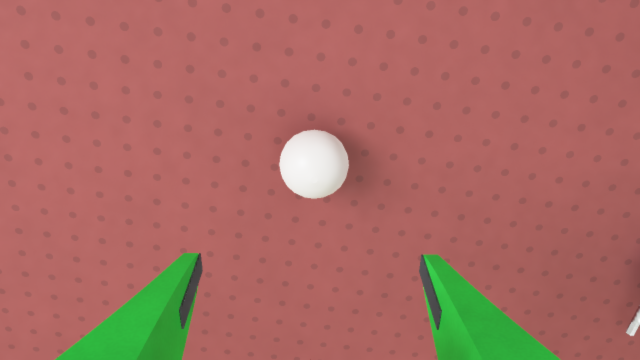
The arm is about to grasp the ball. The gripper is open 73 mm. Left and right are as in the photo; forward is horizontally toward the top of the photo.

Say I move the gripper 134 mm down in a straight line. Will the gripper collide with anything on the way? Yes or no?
Yes
